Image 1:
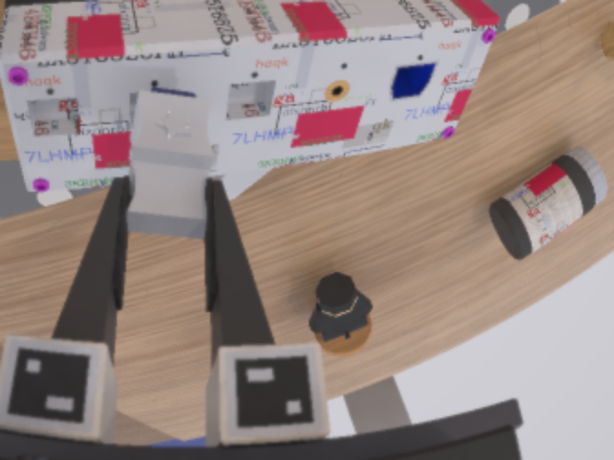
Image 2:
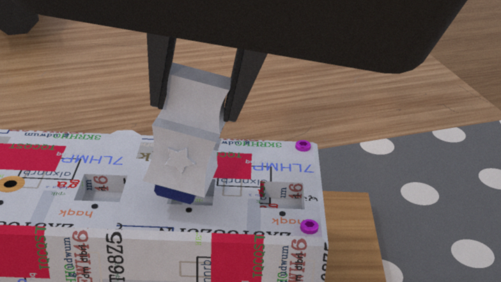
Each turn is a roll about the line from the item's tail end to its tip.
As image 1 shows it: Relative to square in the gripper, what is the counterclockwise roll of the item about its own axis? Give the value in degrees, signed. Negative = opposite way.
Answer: -9
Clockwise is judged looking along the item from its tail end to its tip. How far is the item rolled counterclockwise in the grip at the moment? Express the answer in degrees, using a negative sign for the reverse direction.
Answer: -9
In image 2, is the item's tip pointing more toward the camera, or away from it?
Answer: Away
